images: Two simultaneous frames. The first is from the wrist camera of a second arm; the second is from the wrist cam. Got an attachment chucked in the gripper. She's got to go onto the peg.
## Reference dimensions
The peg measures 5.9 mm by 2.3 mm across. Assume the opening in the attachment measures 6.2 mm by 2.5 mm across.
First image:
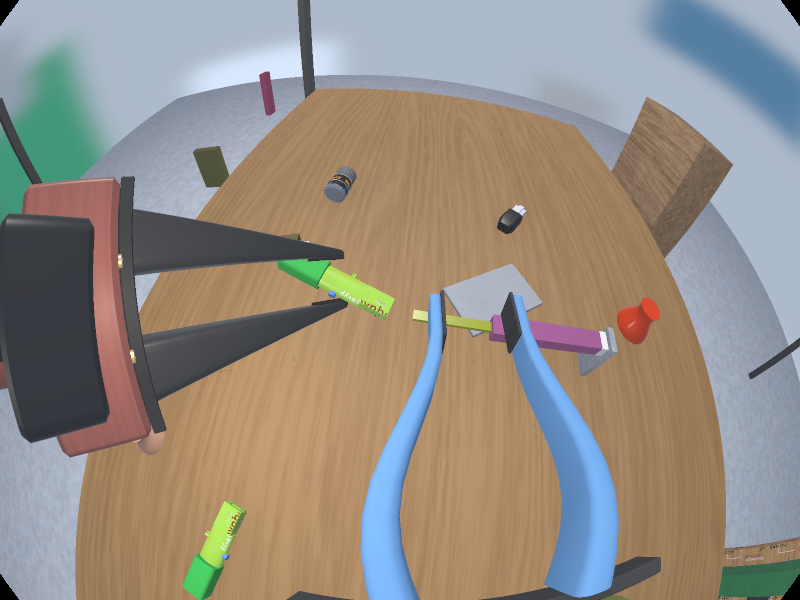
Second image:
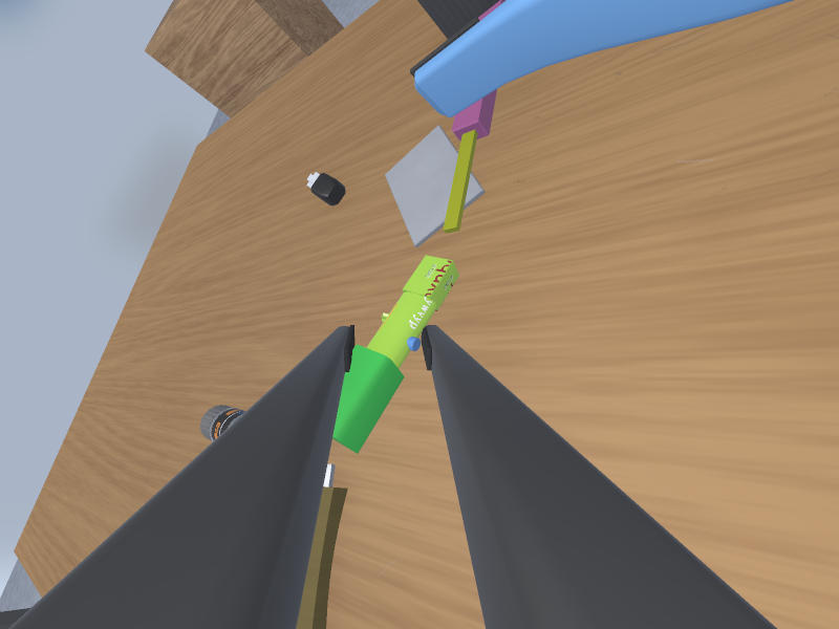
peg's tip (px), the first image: [413, 315]
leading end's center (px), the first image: [389, 309]
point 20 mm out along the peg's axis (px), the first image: [377, 309]
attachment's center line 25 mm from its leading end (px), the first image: [350, 289]
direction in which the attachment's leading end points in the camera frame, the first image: [0.88, 0.46, 0.09]
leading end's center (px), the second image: [442, 265]
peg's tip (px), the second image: [451, 230]
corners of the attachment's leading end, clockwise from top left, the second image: [425, 254], [453, 259], [459, 275], [432, 270]
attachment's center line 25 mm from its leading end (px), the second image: [407, 319]
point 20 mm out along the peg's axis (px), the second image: [441, 279]
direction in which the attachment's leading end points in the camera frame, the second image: [0.50, -0.78, 0.39]
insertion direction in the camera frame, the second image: [0.19, -0.93, 0.31]
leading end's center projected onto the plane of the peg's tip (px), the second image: [449, 232]
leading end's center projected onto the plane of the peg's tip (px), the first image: [413, 313]
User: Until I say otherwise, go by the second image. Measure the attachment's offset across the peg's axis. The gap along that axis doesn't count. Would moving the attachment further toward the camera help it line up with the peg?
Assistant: Yes
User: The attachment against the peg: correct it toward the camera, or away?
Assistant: toward the camera
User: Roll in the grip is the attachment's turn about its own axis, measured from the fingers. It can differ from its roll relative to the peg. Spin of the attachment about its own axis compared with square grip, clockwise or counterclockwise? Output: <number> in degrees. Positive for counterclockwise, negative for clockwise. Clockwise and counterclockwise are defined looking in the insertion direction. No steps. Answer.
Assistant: +27.3
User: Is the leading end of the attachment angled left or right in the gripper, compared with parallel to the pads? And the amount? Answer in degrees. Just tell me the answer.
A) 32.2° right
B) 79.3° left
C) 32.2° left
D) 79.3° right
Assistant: A
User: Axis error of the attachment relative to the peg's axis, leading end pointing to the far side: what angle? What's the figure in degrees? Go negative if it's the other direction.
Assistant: +6.7
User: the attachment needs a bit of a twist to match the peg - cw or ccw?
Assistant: ccw
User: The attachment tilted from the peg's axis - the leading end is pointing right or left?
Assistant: right
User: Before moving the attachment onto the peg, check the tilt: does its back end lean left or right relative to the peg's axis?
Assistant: left
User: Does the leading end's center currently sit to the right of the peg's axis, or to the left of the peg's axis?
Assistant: left
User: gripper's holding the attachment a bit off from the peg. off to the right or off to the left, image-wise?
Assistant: to the left
